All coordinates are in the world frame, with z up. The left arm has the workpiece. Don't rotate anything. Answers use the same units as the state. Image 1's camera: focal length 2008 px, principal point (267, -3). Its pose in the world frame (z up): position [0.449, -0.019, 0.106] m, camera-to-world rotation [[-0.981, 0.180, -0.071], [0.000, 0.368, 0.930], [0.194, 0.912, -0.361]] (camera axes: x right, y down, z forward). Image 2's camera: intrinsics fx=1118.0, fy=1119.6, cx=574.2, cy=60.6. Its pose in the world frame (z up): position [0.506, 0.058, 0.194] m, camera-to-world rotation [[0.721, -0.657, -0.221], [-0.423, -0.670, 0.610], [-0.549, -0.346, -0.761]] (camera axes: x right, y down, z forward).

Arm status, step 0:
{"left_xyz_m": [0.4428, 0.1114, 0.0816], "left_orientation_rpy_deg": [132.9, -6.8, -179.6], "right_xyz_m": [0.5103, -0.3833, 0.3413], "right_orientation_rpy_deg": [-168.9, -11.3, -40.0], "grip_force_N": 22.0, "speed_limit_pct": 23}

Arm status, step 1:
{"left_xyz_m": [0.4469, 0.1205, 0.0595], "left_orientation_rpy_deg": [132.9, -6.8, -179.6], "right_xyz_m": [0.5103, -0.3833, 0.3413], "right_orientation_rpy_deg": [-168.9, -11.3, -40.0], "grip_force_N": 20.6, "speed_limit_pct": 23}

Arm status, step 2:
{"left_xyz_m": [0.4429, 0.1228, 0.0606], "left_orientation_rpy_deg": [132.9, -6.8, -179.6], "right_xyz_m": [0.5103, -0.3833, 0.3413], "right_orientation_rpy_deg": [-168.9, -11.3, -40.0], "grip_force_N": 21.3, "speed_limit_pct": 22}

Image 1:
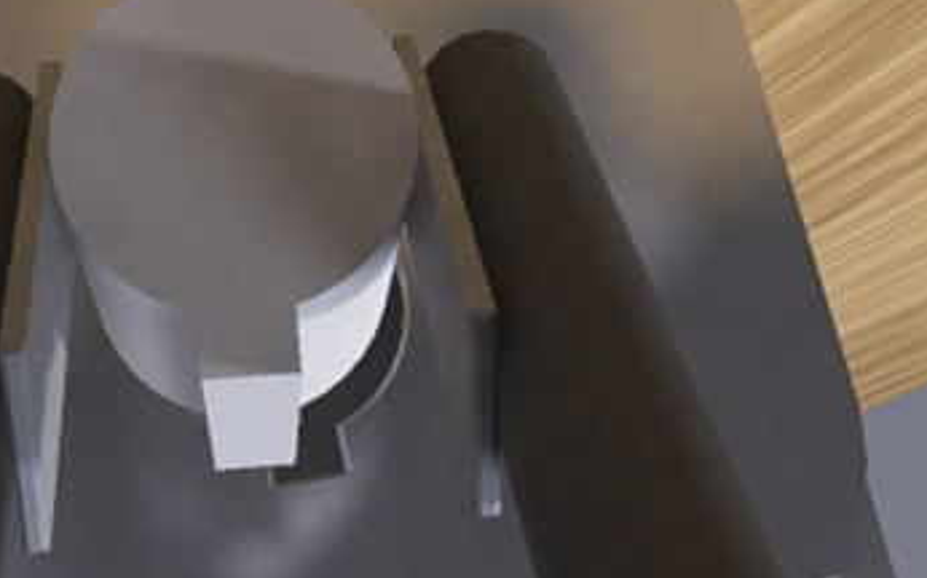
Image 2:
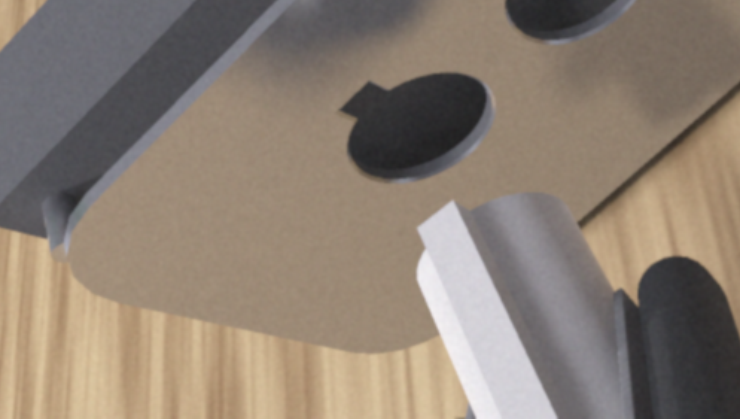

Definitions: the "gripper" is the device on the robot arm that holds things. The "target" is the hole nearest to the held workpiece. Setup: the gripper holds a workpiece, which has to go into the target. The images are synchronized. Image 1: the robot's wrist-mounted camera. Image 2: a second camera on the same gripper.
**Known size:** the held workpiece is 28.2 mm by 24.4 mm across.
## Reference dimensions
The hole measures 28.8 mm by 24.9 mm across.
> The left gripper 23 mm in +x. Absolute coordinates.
[0.4659, 0.1228, 0.0606]
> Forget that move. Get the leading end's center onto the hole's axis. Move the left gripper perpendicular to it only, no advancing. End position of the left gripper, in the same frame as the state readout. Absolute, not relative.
[0.4392, 0.1228, 0.0579]
